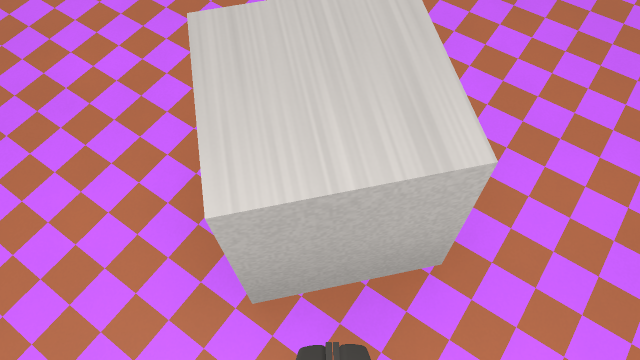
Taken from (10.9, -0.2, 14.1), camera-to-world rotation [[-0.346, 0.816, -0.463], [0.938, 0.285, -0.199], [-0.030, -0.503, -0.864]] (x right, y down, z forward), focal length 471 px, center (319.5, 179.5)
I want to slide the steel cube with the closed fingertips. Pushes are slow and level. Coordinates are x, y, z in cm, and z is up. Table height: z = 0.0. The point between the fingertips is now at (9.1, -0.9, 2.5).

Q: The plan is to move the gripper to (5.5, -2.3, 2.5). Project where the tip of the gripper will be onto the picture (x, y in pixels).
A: (329, 209)

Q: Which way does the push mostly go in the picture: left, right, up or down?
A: up

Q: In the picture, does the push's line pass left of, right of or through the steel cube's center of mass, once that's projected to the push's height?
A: Through it

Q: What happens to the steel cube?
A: It slides along with almost no turn.

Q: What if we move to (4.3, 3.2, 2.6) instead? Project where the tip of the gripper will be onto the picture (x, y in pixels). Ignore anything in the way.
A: (544, 233)
